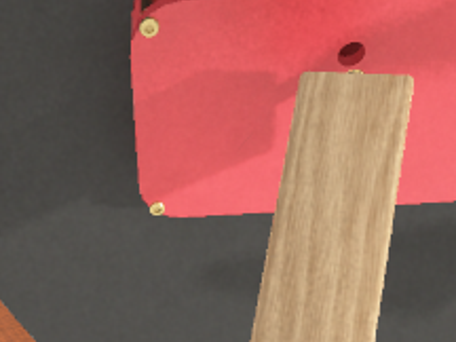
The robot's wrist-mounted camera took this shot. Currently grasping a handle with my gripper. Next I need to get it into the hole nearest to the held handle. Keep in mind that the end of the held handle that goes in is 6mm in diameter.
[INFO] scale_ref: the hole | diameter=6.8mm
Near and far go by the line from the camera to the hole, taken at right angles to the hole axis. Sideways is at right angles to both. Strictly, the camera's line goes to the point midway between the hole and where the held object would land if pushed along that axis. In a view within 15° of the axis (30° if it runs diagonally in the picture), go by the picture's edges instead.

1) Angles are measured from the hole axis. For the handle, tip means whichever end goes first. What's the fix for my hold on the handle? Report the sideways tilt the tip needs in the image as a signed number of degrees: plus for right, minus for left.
-13°
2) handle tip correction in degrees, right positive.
-13
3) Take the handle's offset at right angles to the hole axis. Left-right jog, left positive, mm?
-0.9 mm
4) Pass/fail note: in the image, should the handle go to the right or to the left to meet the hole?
To the right
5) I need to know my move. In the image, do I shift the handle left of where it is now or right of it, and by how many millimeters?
Right of it, 0.9 mm
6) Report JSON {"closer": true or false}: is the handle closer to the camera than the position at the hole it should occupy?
{"closer": false}
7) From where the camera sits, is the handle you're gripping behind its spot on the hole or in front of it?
Behind
